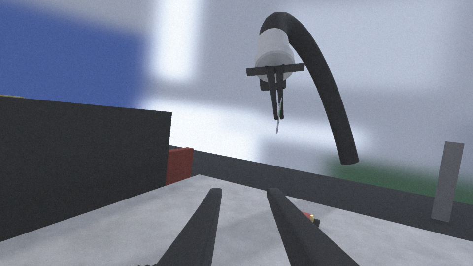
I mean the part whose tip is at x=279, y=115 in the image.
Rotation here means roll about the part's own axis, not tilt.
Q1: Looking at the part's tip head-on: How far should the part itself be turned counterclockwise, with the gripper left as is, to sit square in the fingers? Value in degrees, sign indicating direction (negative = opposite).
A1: 10
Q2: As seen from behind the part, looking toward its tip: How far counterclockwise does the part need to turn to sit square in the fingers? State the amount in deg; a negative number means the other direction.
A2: -10
